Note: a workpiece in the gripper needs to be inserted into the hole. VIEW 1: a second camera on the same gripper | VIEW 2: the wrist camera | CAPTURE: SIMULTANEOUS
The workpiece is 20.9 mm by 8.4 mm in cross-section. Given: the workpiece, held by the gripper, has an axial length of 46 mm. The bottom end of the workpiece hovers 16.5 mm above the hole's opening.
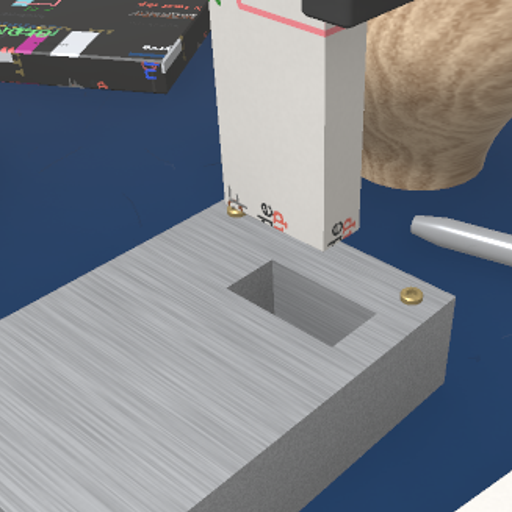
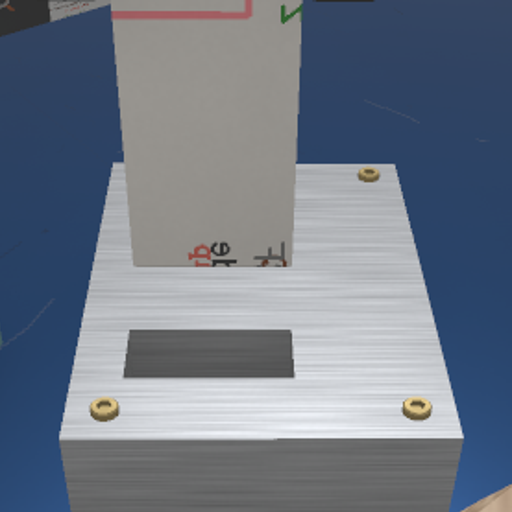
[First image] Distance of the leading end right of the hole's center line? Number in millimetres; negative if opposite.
-1.3
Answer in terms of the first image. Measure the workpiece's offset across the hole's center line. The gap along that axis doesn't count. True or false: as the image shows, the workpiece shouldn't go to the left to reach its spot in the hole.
True
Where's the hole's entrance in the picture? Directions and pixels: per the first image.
(300, 300)
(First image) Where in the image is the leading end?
(290, 218)
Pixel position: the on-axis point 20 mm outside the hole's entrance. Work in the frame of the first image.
(298, 198)
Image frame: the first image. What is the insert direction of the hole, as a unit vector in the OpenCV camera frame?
[-0.01, 0.74, 0.67]
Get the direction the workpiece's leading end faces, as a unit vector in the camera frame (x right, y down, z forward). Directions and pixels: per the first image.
[-0.01, 0.74, 0.67]
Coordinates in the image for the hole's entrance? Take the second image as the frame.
(209, 353)
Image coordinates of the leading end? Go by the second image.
(213, 252)
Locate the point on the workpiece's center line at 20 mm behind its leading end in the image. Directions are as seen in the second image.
(210, 110)
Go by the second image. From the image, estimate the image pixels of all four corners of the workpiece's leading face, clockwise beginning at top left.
(141, 238), (285, 238), (287, 266), (137, 267)
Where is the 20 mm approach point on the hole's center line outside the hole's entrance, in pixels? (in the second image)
(206, 233)
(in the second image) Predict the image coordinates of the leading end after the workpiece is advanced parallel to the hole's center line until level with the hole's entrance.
(215, 349)
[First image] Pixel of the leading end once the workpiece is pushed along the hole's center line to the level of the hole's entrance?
(292, 301)
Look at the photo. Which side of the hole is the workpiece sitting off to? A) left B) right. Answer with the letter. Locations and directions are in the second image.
B
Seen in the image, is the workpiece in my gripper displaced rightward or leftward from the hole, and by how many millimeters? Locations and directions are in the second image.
Rightward, 0.8 mm
